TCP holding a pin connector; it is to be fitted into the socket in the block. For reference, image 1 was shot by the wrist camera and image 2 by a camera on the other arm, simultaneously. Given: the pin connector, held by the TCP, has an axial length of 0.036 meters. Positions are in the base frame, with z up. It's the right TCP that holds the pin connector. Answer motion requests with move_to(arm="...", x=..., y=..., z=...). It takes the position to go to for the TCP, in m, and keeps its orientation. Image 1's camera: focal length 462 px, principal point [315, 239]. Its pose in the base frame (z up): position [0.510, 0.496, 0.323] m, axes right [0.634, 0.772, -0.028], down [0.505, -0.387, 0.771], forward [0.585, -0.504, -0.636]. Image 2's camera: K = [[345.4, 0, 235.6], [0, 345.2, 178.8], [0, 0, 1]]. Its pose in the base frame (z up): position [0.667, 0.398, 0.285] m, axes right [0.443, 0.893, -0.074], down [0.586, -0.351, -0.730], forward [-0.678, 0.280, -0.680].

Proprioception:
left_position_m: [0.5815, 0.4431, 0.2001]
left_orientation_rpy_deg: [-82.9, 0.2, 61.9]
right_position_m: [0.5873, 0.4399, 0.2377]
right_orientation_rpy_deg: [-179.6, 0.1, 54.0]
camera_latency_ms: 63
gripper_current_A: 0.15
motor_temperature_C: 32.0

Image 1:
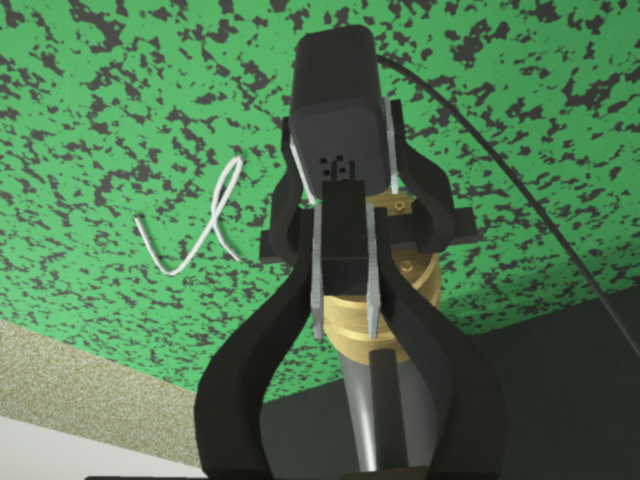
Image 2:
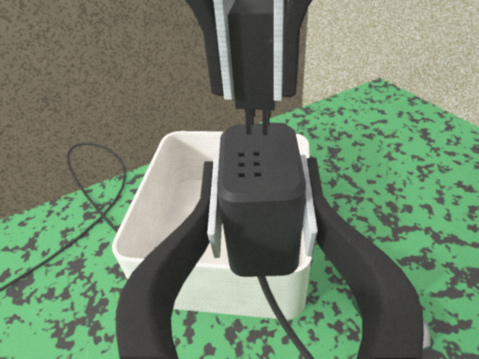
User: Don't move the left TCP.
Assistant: move_to(arm="left", x=0.5815, y=0.4431, z=0.2001)

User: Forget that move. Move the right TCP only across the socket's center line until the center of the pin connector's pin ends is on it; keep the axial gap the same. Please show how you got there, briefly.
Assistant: Now at [0.5873, 0.4399, 0.2377]
Move by [0.0047, -0.0066, 0.0000]
x: 0.5873 + 0.0047 = 0.5920
y: 0.4399 - 0.0066 = 0.4333
z: 0.2377 + 0.0000 = 0.2377
So: move_to(arm="right", x=0.5920, y=0.4333, z=0.2377)
